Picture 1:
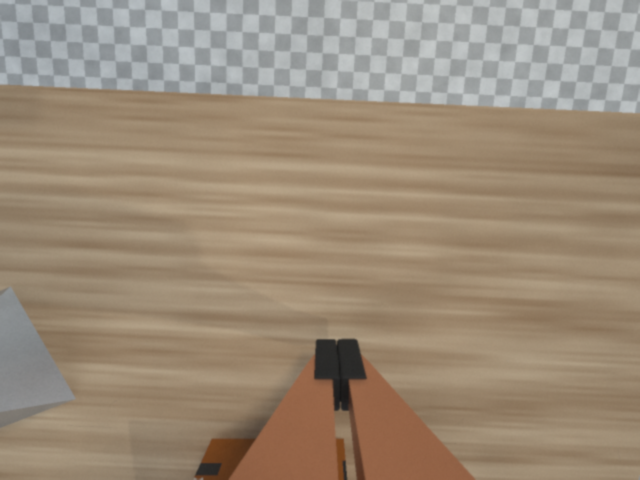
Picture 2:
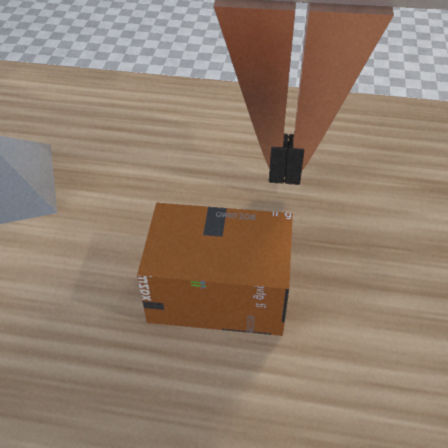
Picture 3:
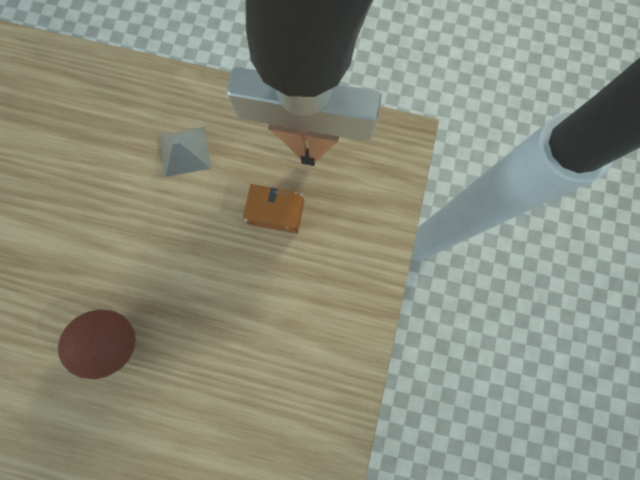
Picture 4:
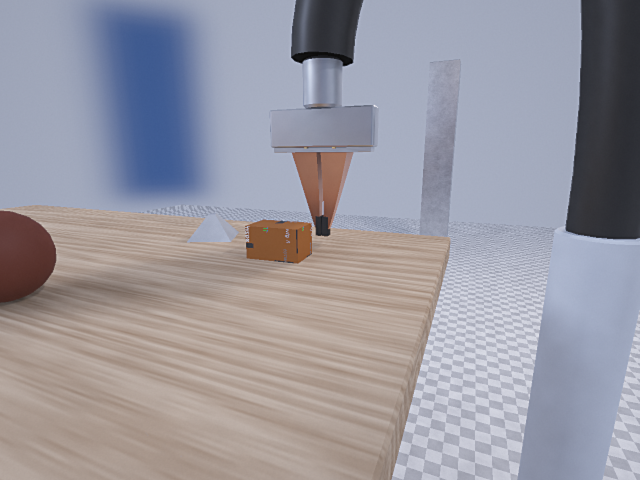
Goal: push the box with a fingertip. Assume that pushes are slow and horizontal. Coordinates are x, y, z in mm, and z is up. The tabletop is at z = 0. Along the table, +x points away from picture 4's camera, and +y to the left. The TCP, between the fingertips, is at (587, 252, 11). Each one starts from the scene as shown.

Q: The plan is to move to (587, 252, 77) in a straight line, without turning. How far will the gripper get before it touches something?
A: All the way

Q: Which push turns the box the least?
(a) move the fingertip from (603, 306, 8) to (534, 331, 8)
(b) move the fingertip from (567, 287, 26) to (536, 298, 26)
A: (b)

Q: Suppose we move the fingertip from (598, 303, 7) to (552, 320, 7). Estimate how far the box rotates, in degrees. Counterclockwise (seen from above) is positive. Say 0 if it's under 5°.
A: 16
